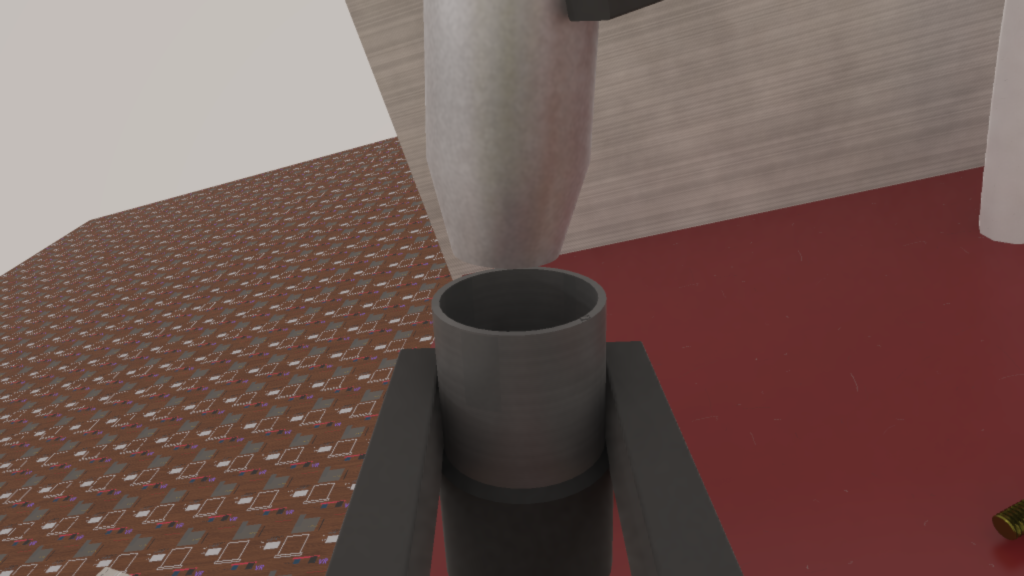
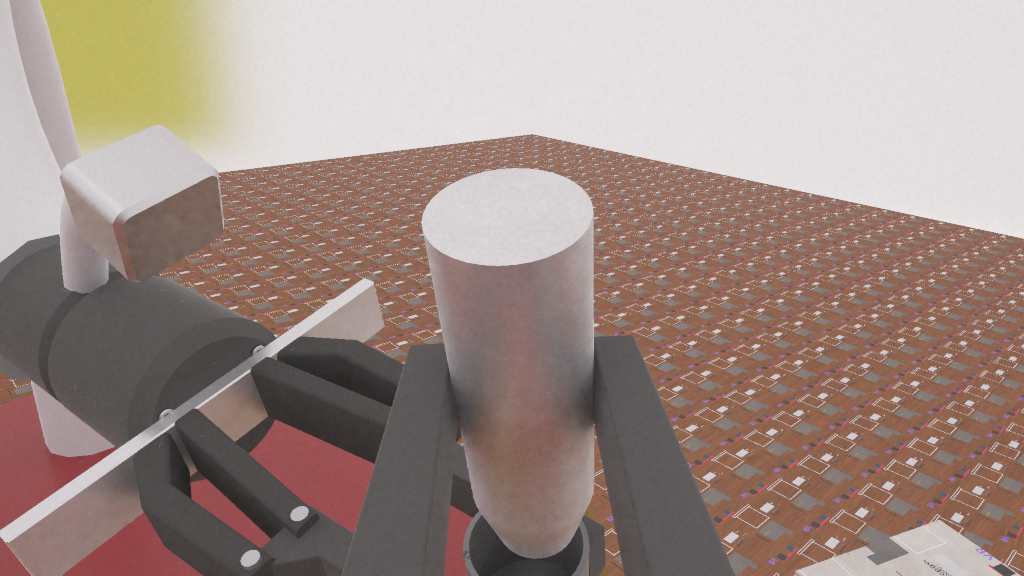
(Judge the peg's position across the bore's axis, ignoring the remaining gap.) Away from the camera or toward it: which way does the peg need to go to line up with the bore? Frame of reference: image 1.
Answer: toward
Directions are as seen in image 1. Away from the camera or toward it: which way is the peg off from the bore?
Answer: away
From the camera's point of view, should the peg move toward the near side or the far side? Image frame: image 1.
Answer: Toward the near side.
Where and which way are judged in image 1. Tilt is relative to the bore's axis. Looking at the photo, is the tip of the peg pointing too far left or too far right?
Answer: It's pointing too far left.
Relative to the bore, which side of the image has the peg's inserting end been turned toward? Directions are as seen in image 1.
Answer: Left
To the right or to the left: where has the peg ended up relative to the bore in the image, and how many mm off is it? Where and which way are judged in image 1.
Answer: To the left, 1.6 mm
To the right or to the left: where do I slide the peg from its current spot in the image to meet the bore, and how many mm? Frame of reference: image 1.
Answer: To the right, 1.6 mm
